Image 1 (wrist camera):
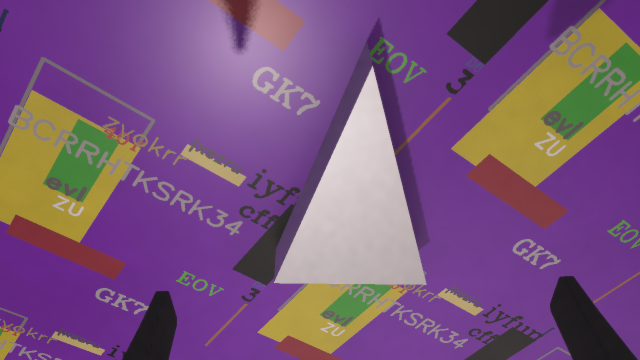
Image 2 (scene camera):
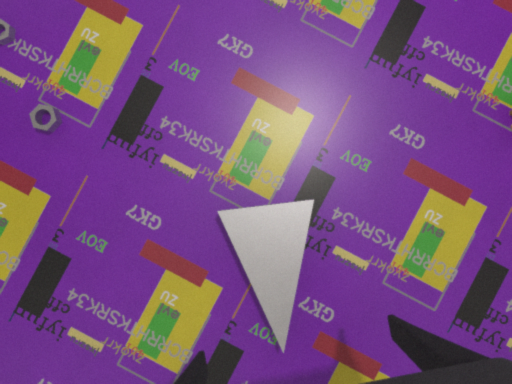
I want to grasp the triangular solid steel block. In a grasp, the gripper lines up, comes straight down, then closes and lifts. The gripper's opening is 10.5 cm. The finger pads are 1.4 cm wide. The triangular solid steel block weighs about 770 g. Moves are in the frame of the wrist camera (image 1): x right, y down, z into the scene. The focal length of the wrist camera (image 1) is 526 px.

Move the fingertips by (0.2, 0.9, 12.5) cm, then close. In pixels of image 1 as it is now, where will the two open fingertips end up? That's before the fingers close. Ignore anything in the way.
(245, 264) and (450, 257)

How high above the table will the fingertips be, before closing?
0.6 cm

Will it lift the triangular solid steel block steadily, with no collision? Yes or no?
No
